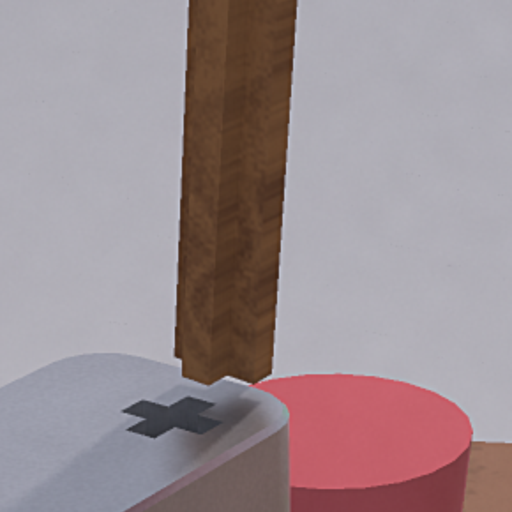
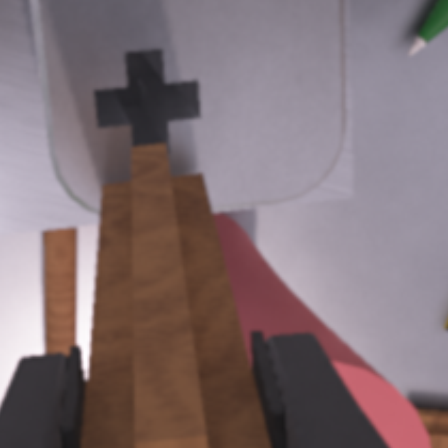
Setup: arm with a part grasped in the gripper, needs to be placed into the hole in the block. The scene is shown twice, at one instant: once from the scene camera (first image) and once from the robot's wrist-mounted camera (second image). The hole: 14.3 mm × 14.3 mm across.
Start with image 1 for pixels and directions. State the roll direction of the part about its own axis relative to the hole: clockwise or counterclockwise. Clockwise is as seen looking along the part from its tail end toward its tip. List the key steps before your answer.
Across its tip, its midline runs from (183, 351) to (262, 379)
Matched to the hole, that would run from (184, 351) to (262, 379)
So it's rolled about 2° counterclockwise
Final answer: counterclockwise

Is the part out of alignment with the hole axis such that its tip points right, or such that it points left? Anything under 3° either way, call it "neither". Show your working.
Tip at (222, 365)
30 mm back along its center line: (233, 166)
If it were straight, that would be at (217, 162)
The difference has a component of 16.1 px right
At about 7.32 px/mm, that's 16.1 / 7.32 = 2.2 mm
Its tail end leans asin(2.2 / 30) = 4° that way, so its tip points left
Final answer: left

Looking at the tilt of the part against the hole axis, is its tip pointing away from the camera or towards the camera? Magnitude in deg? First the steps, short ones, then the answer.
If it were straight, the part would be seen about 68° from end-on
It's seen about 65° from end-on
Its tail end leans 68 - 65 = 3° towards the camera, so its tip points away from the camera
Final answer: 3° away

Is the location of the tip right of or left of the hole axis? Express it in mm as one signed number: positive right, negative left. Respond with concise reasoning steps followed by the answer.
Tip at (222, 365), hole at (171, 416)
Gap along the axis ≈ 3.9 mm
Pushed straight in, it lands at (223, 390)
Its miss has a component of 52.9 px right
Scale that way ≈ 7.03 px/mm
Offset = 52.9 / 7.03 = 7.5 mm
Final answer: 7.5

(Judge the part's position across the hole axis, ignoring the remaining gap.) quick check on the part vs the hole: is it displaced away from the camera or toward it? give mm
away from the camera, 9.0 mm

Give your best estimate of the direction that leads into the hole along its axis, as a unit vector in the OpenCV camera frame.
[-0.01, 0.88, 0.47]

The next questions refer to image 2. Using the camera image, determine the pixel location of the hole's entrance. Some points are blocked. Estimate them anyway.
(147, 104)

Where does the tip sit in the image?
(154, 195)

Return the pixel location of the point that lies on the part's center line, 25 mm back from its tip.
(158, 248)

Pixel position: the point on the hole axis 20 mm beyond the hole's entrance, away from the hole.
(164, 131)

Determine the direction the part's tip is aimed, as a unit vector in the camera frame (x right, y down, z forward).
[-0.03, -0.39, 0.92]

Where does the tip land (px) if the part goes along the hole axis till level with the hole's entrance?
(151, 189)

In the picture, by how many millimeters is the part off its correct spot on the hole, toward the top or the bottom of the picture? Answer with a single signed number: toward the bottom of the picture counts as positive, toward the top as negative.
+11.7 mm

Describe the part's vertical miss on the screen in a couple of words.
Too far down
